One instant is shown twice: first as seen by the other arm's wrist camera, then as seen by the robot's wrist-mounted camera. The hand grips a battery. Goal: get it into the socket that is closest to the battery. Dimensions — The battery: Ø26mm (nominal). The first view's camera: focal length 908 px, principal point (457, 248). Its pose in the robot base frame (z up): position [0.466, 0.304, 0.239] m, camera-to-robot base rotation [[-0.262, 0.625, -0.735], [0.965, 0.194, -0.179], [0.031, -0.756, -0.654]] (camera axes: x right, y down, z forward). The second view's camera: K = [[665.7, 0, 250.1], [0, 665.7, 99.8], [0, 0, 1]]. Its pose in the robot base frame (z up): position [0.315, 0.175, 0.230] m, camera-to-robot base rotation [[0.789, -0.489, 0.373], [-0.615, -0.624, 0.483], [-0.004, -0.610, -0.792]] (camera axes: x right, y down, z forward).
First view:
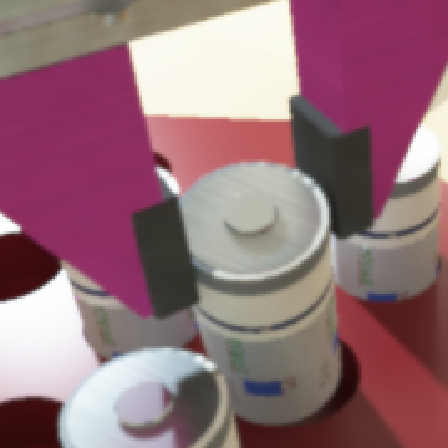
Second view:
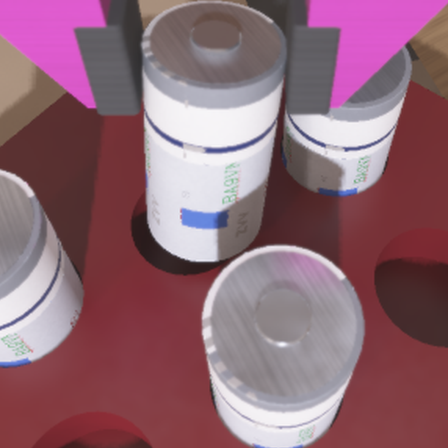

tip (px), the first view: (278, 369)
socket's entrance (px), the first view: (298, 375)
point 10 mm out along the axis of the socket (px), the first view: (293, 343)
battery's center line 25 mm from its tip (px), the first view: (266, 301)
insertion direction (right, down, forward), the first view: [-0.03, 0.76, 0.65]
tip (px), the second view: (204, 214)
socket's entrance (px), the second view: (189, 220)
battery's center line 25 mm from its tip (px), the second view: (209, 138)
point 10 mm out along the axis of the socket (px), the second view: (185, 198)
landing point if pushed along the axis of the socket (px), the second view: (205, 222)
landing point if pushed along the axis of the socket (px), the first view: (280, 382)
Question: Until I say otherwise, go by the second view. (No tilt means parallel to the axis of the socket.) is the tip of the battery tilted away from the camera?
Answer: no
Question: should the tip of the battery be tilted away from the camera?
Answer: yes
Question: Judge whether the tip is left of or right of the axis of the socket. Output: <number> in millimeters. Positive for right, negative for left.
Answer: 3.7
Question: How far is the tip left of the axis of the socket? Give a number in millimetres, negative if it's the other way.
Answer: -3.7
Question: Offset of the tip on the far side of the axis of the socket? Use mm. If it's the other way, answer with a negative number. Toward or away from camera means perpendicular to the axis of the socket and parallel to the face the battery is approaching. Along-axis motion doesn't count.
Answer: -1.3
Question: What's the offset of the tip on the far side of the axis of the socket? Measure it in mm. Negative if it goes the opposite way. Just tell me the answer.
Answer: -1.3
